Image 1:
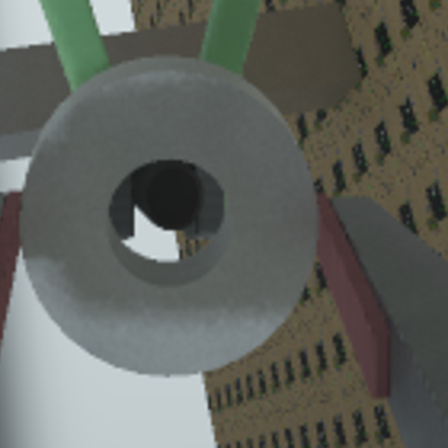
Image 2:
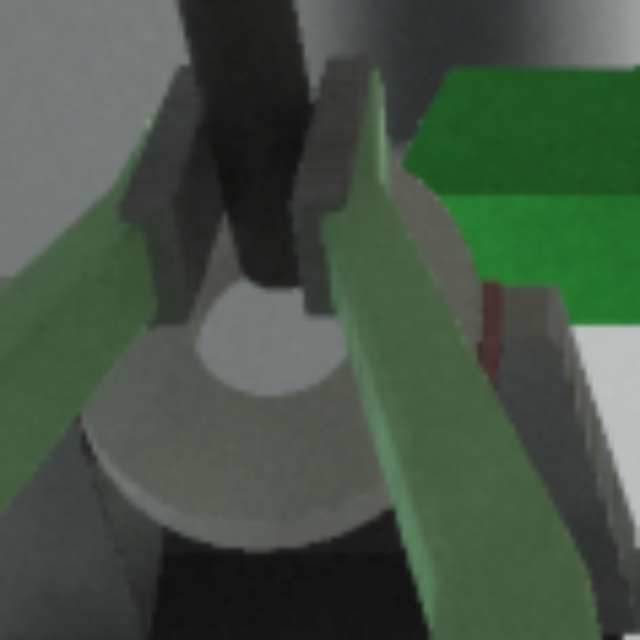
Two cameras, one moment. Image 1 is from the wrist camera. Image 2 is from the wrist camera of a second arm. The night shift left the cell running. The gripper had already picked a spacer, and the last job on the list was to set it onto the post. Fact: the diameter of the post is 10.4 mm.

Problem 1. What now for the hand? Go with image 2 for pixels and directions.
Tilt the spacer's back end 3° right and 17° to the near side, pivoting on its leading end. Then guide it straight on.
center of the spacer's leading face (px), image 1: (166, 199)
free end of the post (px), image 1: (173, 196)
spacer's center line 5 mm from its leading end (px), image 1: (168, 214)
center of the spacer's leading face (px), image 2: (277, 311)
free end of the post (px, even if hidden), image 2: (289, 257)
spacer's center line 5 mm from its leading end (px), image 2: (280, 331)
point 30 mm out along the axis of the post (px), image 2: (326, 434)
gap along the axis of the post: 7.8 mm
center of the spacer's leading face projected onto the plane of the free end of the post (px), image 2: (266, 262)
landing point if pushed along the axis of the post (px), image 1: (158, 193)
